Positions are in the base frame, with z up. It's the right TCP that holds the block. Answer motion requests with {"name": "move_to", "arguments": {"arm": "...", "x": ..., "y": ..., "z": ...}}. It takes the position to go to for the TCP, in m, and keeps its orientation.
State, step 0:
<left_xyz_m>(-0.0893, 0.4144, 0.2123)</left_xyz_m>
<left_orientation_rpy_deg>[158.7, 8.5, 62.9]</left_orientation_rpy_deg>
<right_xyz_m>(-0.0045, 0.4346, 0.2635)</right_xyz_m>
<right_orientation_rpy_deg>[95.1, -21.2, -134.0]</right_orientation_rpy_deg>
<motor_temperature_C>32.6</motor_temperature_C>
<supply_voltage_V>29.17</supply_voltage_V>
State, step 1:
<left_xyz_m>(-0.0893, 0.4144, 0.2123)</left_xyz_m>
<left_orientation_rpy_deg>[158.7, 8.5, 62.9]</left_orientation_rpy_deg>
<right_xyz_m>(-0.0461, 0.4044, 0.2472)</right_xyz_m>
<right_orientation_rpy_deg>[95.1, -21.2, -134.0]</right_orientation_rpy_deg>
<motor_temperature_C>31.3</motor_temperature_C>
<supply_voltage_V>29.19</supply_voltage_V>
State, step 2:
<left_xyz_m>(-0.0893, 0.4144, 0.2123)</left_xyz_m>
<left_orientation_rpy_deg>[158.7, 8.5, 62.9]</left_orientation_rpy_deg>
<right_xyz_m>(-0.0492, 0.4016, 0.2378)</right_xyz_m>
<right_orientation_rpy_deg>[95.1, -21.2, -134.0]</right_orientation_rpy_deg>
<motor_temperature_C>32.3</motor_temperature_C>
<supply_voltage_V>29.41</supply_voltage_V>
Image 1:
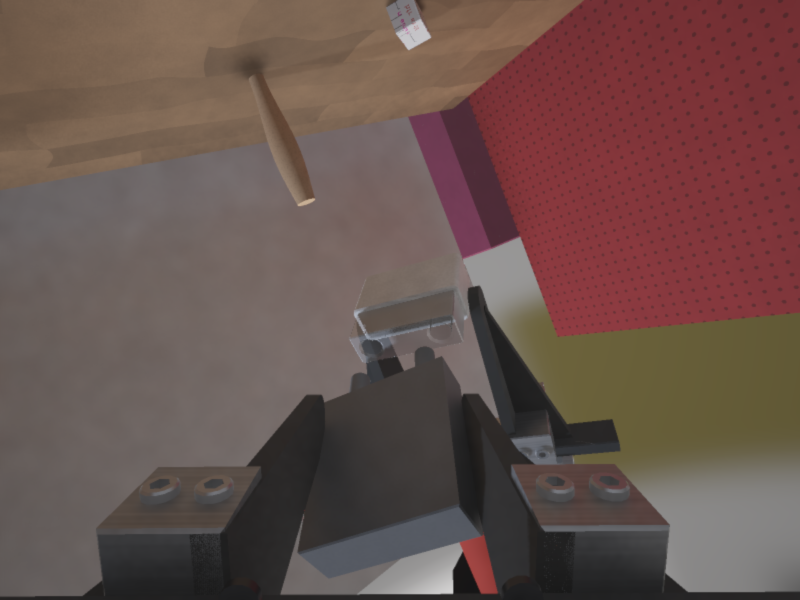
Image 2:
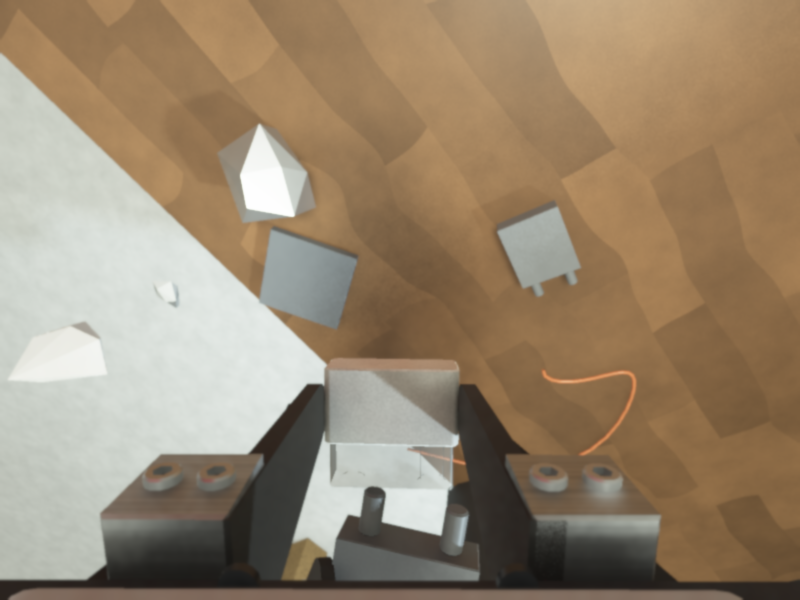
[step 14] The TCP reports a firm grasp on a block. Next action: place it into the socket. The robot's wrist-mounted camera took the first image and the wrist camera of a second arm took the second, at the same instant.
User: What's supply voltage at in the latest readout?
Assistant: 29.41 V
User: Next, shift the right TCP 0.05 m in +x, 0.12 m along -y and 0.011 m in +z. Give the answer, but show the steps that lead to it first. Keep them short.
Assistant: Now at (-0.0492, 0.4016, 0.2378)
Move by (0.0500, -0.1200, 0.0110)
x: -0.0492 + 0.0500 = 0.0008
y: 0.4016 - 0.1200 = 0.2816
z: 0.2378 + 0.0110 = 0.2488
Final answer: {"name": "move_to", "arguments": {"arm": "right", "x": 0.0008, "y": 0.2816, "z": 0.2488}}
